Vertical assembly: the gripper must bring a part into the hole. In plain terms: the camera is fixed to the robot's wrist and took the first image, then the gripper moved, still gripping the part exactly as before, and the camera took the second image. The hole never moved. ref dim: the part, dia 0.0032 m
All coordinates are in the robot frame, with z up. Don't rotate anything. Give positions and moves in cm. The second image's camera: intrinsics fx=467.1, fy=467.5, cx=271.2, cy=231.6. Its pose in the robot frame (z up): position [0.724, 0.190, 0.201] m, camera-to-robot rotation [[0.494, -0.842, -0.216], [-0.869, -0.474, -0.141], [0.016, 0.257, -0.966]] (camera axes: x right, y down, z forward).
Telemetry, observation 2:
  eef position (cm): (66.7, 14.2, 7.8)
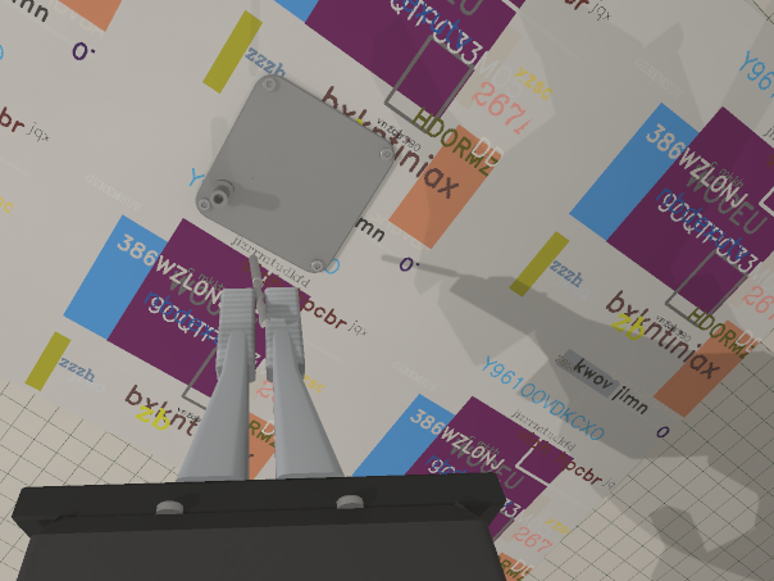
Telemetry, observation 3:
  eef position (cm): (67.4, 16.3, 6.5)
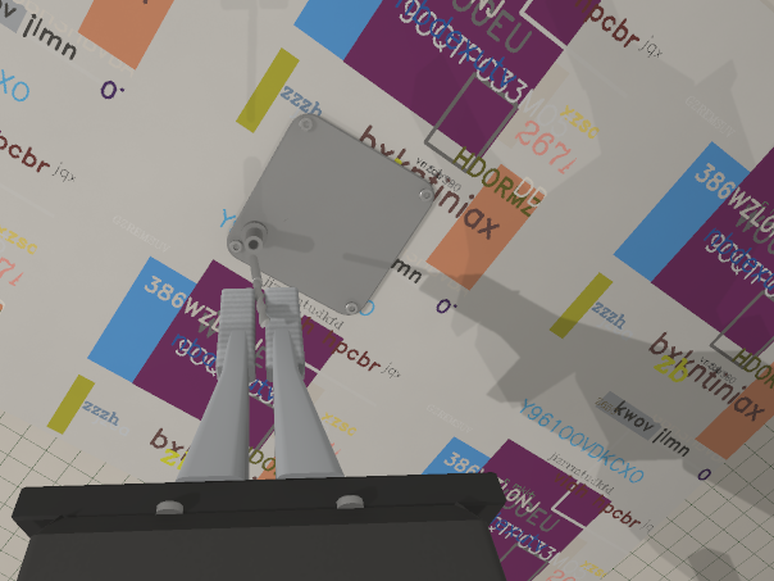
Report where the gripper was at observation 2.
(66.7, 14.2, 7.8)
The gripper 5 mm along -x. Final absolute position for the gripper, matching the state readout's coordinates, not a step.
(66.9, 16.3, 6.5)
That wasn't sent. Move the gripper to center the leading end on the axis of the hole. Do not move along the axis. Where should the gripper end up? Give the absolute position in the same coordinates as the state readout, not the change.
(67.5, 16.4, 6.5)
